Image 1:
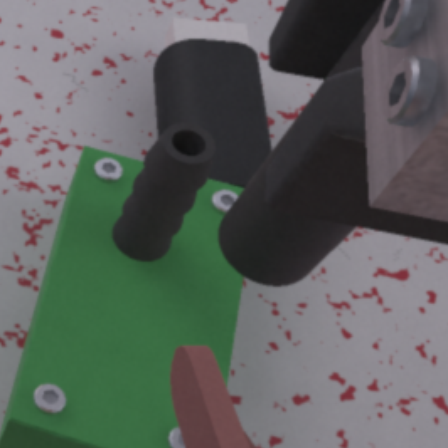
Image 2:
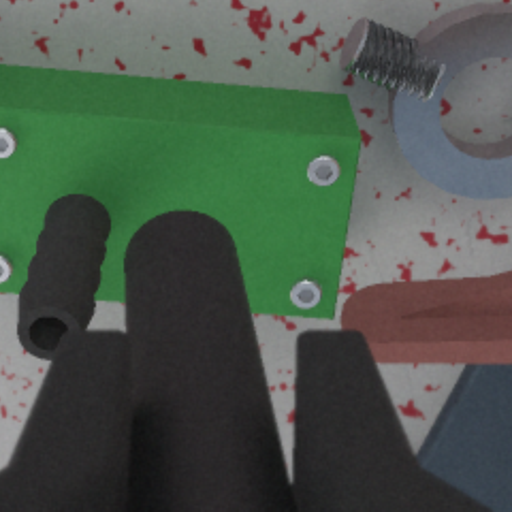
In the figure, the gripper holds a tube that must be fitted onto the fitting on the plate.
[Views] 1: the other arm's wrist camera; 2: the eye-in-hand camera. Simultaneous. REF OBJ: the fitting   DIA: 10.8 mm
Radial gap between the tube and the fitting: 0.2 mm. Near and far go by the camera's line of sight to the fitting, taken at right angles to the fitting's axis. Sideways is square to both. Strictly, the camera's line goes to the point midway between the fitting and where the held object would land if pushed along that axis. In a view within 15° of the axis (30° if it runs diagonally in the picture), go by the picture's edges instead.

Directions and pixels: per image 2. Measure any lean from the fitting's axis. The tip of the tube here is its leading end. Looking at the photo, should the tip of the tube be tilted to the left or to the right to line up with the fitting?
To the right.
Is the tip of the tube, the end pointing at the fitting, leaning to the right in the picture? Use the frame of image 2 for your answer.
No
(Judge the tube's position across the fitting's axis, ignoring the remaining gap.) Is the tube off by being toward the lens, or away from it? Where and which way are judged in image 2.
Toward the lens, 14.9 mm.
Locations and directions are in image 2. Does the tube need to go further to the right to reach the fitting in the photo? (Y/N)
N
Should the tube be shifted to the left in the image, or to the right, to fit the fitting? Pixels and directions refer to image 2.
It should be shifted to the left.
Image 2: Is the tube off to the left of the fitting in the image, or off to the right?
It's off to the right.
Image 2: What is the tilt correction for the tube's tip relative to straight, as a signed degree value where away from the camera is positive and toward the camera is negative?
-2°
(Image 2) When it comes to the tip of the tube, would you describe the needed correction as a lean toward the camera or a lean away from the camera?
Toward
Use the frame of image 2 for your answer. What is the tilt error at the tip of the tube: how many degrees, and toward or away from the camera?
2° away from the camera
